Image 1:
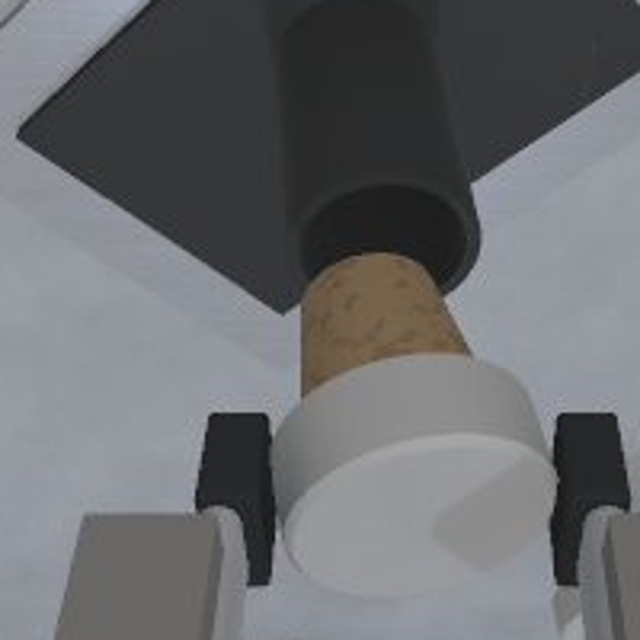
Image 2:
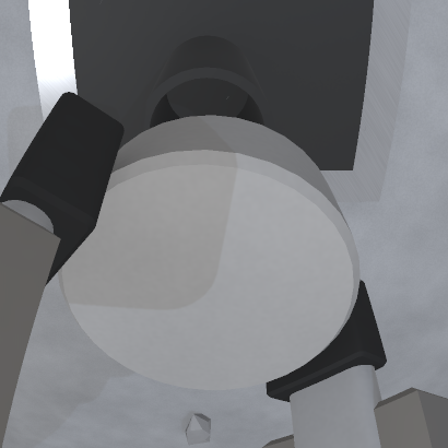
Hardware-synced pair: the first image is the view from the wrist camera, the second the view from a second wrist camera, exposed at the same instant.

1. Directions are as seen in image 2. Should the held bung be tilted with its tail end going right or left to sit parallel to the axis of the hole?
Right
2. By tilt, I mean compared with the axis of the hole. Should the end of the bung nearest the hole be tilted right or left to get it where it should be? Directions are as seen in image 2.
left
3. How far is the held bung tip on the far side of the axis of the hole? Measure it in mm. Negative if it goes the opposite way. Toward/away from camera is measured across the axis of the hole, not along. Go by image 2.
2.6
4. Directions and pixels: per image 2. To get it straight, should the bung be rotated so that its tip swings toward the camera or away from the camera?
Toward the camera
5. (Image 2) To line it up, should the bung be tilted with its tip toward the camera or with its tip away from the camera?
Tilt it 4.0° with its tip toward the camera.
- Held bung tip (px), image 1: [368, 302]
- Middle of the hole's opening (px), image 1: [383, 249]
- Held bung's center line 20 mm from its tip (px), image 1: [395, 413]
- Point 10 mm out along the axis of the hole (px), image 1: [390, 297]
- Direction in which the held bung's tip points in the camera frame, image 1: [-0.20, -0.80, 0.57]
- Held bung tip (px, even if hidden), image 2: [218, 168]
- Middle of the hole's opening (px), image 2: [207, 134]
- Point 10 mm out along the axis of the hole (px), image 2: [206, 153]
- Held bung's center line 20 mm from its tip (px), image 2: [213, 220]
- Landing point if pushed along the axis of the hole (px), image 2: [216, 145]
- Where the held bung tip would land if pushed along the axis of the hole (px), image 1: [361, 248]
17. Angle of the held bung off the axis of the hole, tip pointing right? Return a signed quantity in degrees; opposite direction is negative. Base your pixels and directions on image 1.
-5.0
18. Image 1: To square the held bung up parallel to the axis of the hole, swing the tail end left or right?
Left
